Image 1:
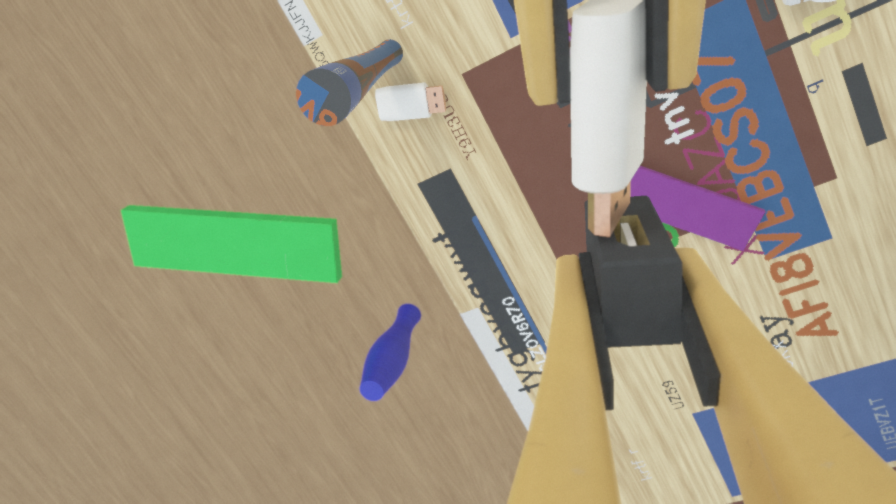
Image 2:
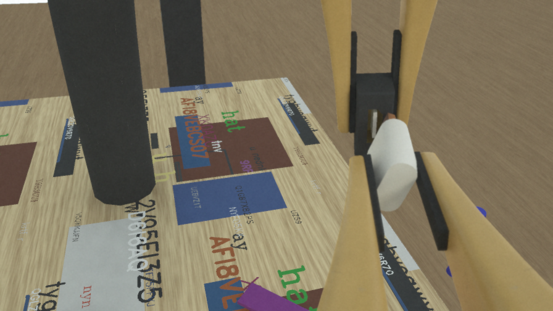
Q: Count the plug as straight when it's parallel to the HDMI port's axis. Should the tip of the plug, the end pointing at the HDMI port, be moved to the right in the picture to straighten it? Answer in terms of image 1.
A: Yes
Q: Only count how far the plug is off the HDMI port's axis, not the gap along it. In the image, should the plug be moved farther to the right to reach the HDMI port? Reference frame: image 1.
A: Yes
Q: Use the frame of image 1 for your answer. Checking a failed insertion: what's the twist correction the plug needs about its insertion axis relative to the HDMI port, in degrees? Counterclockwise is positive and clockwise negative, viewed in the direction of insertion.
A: 22°
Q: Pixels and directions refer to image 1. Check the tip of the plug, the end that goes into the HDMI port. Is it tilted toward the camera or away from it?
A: Away from it
